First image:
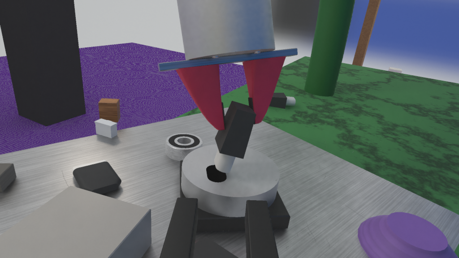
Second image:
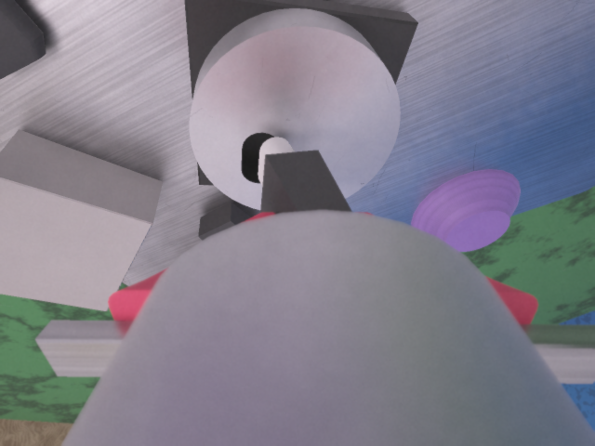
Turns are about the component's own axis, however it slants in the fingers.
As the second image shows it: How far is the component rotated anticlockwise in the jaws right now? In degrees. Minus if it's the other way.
-10
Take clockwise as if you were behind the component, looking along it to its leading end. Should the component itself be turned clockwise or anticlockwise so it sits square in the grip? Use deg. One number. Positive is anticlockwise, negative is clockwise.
10
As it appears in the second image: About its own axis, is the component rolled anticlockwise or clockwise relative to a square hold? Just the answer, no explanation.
Clockwise
